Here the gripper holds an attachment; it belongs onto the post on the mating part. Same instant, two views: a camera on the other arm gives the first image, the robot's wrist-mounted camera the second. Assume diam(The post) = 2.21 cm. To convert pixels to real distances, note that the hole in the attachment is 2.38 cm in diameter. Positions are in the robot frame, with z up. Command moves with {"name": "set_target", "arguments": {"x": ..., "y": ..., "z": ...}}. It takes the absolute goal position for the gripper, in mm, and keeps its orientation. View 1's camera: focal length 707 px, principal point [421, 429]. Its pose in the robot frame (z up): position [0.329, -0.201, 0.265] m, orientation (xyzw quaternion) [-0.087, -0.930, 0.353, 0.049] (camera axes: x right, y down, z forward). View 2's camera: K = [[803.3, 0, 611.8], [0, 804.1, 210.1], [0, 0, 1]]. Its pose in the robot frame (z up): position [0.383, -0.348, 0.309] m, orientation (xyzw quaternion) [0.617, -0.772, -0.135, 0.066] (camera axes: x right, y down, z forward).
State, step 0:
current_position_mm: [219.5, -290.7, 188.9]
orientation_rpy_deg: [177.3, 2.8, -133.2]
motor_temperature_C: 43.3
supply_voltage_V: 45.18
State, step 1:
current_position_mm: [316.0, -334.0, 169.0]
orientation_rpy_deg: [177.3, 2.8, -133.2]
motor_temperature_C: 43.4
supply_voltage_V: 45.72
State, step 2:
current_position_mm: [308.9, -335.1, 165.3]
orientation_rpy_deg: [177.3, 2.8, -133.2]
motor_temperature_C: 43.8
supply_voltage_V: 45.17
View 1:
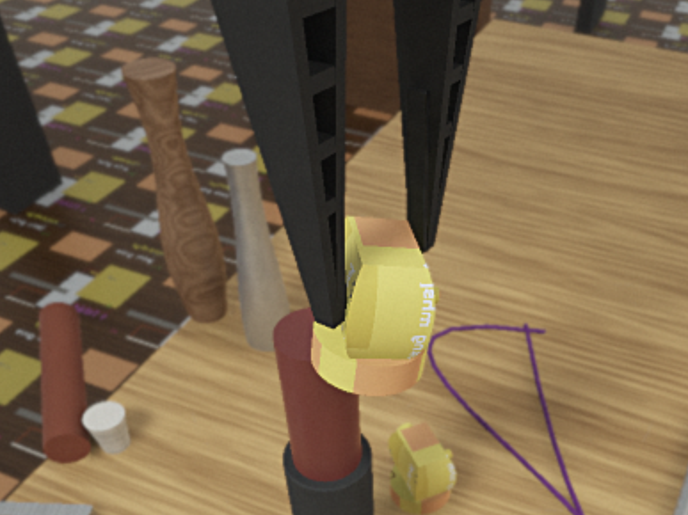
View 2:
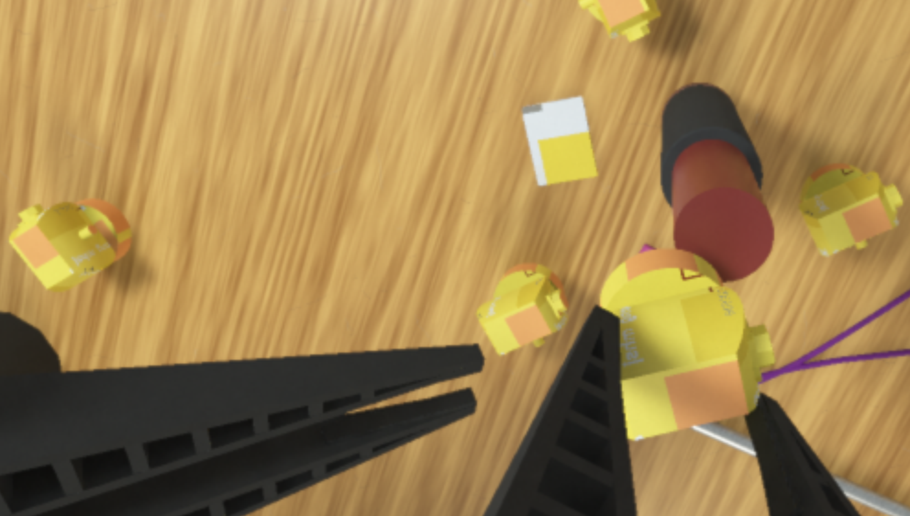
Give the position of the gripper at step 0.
[219.5, -290.7, 188.9]
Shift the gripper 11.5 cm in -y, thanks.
{"name": "set_target", "arguments": {"x": 308.9, "y": -450.1, "z": 165.3}}
